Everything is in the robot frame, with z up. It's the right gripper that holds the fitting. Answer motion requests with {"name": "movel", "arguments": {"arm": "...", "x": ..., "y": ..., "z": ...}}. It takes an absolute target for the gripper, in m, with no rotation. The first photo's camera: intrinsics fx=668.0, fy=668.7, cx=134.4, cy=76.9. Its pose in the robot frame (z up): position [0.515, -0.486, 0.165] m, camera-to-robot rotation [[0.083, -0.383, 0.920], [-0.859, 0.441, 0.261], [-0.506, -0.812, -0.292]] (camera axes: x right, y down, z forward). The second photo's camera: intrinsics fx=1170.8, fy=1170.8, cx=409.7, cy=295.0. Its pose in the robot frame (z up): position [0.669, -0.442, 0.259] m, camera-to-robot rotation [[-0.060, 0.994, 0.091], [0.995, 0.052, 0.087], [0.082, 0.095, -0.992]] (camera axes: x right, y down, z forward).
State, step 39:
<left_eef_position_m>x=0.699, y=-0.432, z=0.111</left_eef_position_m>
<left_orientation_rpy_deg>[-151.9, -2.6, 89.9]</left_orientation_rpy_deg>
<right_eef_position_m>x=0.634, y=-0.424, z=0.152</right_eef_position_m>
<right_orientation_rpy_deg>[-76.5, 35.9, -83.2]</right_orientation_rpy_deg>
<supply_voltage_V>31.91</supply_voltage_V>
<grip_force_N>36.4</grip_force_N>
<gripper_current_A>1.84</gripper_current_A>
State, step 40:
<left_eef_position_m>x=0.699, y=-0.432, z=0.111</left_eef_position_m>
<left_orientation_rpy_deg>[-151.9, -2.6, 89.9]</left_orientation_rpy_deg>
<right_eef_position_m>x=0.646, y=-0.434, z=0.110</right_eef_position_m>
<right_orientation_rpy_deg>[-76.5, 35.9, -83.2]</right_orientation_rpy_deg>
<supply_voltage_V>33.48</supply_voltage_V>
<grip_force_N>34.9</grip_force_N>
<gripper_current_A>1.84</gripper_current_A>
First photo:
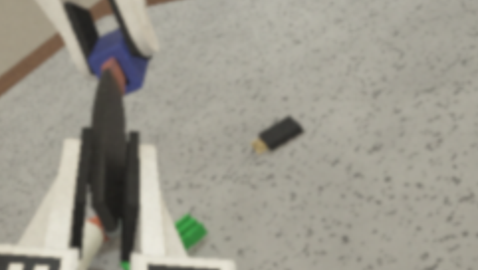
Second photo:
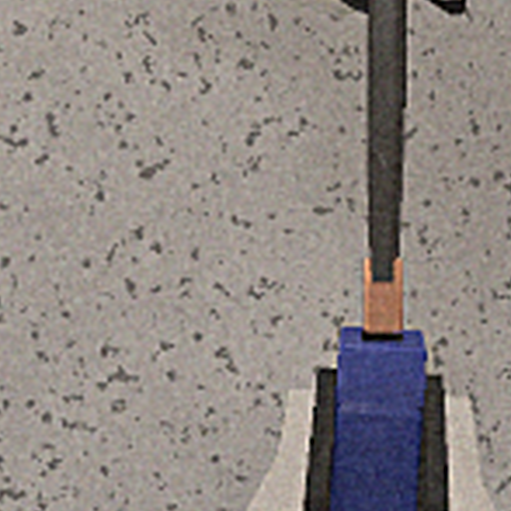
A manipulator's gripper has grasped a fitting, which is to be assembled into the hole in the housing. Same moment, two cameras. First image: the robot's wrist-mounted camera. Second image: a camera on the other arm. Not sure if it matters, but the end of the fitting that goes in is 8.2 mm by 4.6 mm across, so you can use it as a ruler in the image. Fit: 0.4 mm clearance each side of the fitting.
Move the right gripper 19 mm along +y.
{"name": "movel", "arguments": {"arm": "right", "x": 0.646, "y": -0.415, "z": 0.110}}
